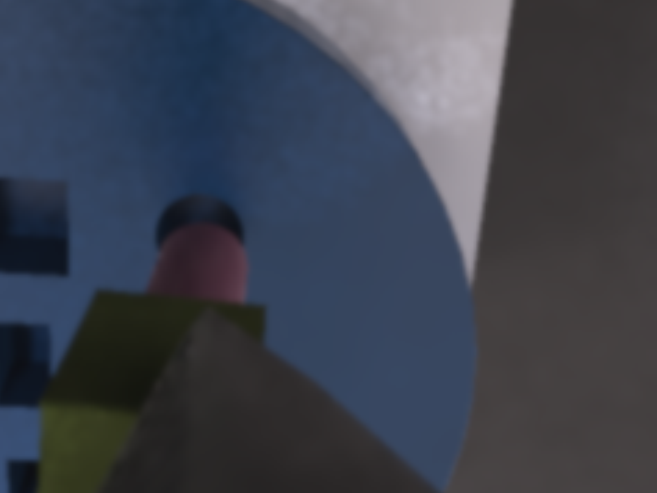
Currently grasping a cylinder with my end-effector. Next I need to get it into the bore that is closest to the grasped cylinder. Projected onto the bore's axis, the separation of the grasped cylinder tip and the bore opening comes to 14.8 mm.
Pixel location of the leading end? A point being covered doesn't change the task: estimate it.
(203, 265)

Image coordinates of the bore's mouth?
(199, 236)

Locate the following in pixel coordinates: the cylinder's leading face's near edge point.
(206, 226)

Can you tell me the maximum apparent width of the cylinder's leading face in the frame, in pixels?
80 px

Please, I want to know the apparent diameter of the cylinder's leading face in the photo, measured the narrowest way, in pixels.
75 px

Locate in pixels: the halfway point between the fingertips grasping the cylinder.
(163, 470)

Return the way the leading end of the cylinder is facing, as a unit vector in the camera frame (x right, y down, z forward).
[-0.02, -0.36, 0.93]

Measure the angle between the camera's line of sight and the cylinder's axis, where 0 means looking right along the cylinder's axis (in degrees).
17 degrees

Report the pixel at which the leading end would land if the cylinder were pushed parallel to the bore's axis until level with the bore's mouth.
(205, 238)

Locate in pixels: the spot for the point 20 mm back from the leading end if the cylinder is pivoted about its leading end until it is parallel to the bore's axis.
(199, 306)

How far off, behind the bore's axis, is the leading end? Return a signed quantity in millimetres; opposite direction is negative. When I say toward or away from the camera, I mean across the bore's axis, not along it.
0

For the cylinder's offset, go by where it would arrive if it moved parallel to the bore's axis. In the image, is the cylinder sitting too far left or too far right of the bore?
Right

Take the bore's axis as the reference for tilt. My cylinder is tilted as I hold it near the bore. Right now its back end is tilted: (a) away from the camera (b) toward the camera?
b

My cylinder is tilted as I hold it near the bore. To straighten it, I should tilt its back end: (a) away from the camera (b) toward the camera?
a
